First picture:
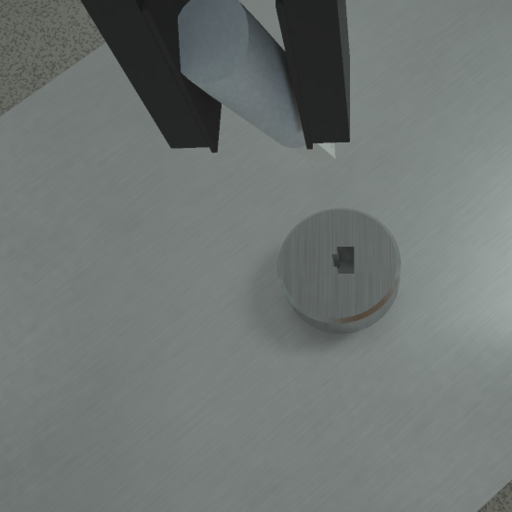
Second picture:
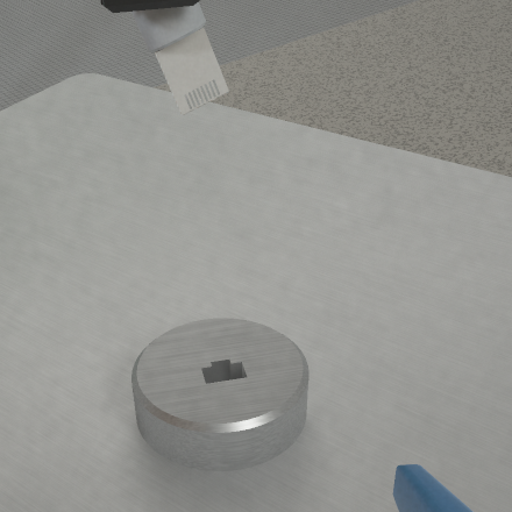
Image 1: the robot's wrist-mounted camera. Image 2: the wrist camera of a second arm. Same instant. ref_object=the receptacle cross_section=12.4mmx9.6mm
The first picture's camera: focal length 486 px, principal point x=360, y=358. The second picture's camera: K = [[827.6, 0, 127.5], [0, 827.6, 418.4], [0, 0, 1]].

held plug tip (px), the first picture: x=322, y=137
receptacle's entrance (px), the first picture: x=345, y=260
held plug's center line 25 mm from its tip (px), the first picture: x=279, y=99
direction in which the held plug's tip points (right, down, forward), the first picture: [0.29, -0.11, 0.95]
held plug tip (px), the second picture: x=204, y=102
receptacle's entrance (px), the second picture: x=224, y=372
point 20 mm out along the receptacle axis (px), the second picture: x=222, y=318
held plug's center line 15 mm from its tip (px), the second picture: x=177, y=38
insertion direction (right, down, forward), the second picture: [0.10, 0.73, 0.67]
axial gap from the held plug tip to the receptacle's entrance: 8.2 cm
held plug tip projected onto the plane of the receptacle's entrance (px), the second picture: x=214, y=374
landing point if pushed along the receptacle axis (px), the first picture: x=345, y=266
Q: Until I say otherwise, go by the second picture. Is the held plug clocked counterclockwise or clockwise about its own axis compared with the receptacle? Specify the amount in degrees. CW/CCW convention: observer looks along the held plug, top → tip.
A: 0.0°
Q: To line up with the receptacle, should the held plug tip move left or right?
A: right
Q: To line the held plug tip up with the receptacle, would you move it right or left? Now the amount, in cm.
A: 0.3 cm right
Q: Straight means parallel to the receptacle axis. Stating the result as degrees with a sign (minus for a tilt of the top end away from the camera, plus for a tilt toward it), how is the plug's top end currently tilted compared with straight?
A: -11.9°
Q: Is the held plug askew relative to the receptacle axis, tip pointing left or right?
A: right
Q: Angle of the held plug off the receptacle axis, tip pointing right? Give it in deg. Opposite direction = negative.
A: 20.8
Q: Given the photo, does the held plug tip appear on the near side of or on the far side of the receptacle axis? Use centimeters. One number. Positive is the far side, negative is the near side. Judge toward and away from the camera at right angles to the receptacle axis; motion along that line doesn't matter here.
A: -0.1
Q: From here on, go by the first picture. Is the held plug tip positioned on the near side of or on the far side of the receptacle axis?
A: near side
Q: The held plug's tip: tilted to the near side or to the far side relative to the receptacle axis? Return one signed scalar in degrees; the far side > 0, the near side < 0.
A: 16.5
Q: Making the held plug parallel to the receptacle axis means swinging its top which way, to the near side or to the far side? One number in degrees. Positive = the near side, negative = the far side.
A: -16.5
